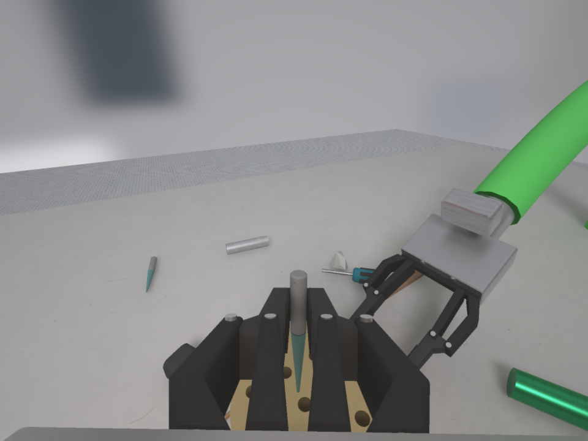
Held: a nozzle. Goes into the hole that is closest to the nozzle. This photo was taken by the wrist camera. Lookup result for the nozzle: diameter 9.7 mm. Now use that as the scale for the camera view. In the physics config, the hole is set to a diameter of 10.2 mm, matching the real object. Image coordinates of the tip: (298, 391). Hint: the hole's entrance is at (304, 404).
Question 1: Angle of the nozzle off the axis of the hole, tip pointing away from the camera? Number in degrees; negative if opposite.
-9
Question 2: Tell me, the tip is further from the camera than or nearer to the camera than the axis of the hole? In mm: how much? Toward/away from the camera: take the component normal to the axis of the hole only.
2.6 mm nearer
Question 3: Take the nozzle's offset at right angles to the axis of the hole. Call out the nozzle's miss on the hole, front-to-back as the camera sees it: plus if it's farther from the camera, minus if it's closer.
-2.6 mm
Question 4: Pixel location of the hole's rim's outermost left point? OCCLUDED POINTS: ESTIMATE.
(297, 404)
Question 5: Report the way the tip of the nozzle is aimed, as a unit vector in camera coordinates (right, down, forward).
[0.00, 0.95, 0.32]
